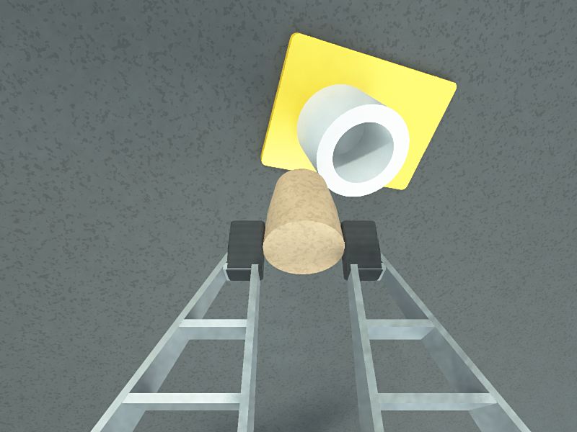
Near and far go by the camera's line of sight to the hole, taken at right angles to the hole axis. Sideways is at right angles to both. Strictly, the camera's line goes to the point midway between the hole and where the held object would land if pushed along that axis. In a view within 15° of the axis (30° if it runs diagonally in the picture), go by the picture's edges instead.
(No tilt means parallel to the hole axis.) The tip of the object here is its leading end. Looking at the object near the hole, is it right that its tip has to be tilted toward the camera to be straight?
No

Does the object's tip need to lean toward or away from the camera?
It needs to lean away from the camera.

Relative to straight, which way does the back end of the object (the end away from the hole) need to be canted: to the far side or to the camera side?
Camera side

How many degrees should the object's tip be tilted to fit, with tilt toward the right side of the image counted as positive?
-16°

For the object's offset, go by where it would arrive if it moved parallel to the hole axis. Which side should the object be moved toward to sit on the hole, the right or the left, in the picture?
right

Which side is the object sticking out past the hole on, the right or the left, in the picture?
left

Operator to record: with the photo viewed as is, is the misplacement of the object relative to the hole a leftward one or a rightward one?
Leftward
